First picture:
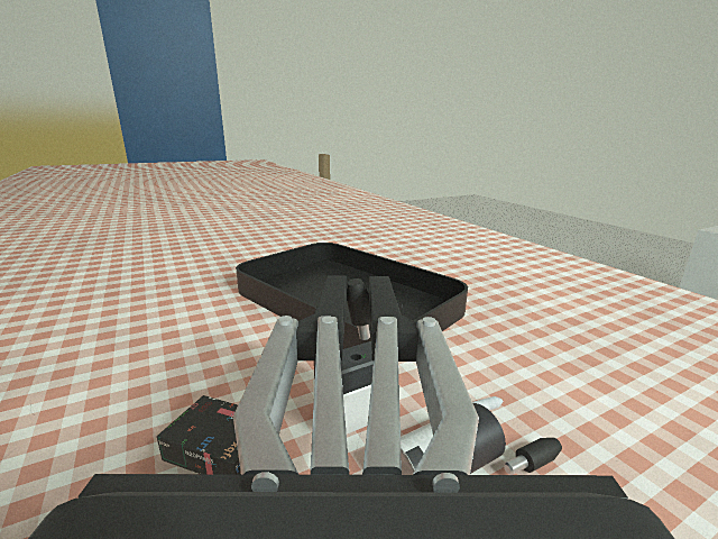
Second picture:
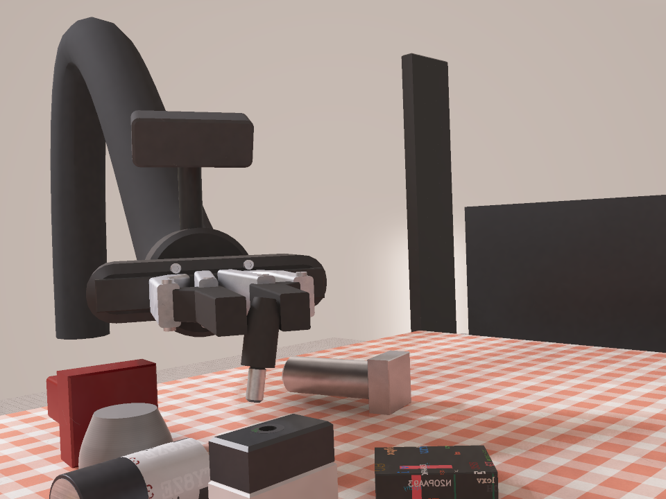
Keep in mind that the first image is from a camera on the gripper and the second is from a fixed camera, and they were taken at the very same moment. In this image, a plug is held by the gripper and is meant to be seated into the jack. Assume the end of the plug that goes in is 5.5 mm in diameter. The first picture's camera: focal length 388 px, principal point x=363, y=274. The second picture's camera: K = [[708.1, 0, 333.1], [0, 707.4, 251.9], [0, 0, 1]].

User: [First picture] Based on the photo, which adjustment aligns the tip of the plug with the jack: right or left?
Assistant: left
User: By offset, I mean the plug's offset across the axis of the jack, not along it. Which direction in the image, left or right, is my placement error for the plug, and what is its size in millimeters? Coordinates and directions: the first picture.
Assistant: Right, 4.4 mm
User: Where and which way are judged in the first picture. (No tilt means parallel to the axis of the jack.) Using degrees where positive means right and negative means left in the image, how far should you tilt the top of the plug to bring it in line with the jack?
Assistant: 10°
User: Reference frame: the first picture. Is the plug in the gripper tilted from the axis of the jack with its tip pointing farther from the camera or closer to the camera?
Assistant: farther
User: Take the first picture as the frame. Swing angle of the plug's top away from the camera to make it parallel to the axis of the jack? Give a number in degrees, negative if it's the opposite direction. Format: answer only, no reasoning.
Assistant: +6
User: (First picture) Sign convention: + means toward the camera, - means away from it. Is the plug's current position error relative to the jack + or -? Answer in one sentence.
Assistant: The error is -.
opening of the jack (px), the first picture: x=356, y=357
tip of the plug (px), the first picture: x=365, y=338
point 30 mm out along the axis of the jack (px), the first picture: x=356, y=303
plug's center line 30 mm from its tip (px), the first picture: x=355, y=286
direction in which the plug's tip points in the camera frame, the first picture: [0.15, 0.88, 0.45]
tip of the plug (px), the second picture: x=254, y=401
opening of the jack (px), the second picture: x=267, y=428
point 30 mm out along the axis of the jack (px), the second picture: x=263, y=334
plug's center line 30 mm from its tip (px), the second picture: x=264, y=305
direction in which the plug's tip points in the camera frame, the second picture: [-0.10, 0.99, -0.11]
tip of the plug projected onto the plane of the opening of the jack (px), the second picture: x=255, y=432
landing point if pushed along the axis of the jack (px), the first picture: x=364, y=354
